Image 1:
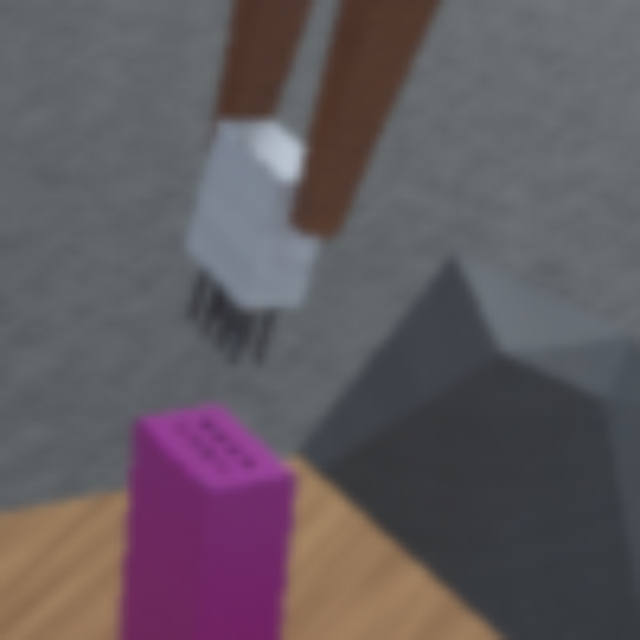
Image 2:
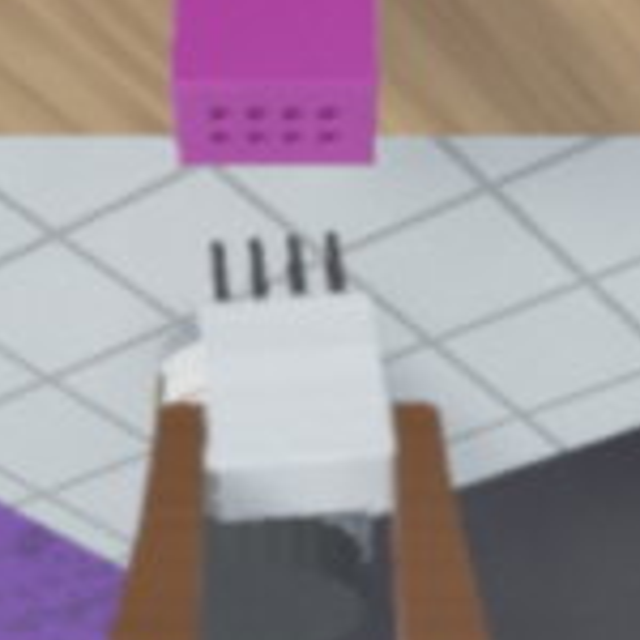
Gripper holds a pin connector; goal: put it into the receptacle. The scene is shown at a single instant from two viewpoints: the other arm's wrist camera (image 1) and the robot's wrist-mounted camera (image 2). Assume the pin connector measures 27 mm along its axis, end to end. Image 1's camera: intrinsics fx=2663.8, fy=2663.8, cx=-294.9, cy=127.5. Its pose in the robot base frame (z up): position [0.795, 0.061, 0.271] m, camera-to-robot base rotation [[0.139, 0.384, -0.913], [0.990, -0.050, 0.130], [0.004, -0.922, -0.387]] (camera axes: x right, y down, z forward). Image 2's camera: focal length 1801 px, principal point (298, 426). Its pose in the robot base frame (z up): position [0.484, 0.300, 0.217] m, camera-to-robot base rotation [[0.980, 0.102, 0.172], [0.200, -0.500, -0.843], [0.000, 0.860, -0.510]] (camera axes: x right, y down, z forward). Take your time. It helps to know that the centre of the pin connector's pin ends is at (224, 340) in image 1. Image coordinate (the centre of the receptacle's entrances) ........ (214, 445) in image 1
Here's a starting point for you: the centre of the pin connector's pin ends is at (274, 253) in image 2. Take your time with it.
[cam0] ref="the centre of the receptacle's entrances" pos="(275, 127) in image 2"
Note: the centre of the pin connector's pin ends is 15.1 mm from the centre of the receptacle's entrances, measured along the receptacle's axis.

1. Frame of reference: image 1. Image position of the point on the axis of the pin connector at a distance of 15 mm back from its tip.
(253, 235)
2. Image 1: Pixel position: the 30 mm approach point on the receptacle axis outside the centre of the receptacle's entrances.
(233, 232)
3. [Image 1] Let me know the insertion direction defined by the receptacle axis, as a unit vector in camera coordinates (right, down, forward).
[0.00, 0.92, 0.39]
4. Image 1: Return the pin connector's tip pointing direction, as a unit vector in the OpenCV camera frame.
[-0.16, 0.89, 0.43]
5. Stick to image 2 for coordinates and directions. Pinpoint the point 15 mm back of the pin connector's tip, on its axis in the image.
(290, 377)
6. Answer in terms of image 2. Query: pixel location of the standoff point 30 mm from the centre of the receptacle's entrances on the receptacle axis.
(273, 390)
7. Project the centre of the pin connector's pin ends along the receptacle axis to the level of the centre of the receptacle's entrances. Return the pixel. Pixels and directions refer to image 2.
(275, 127)
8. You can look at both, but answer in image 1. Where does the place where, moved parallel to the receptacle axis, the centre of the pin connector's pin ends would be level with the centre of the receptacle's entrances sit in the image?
(214, 445)
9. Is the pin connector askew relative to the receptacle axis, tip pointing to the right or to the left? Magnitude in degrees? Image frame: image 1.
left, 9°
